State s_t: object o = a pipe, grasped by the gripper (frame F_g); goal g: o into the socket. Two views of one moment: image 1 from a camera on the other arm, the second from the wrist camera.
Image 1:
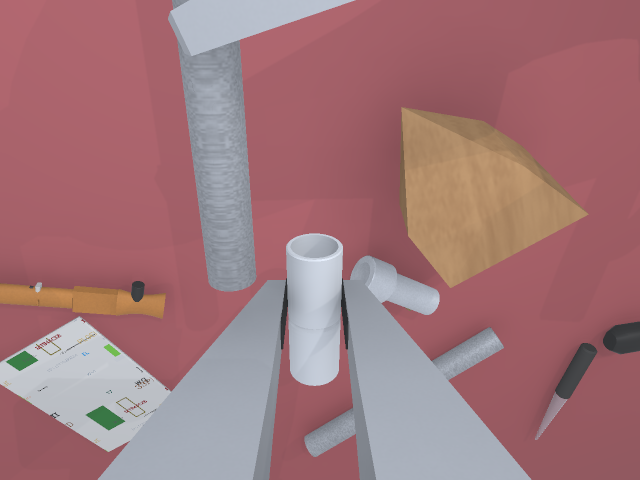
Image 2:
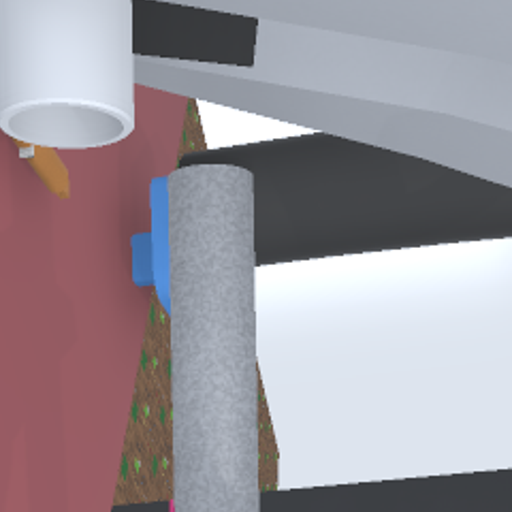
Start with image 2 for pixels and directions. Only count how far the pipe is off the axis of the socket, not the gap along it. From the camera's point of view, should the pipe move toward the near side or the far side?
Toward the near side.
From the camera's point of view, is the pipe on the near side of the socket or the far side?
The far side.
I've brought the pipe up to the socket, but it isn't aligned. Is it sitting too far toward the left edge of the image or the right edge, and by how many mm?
The right edge, 20.5 mm
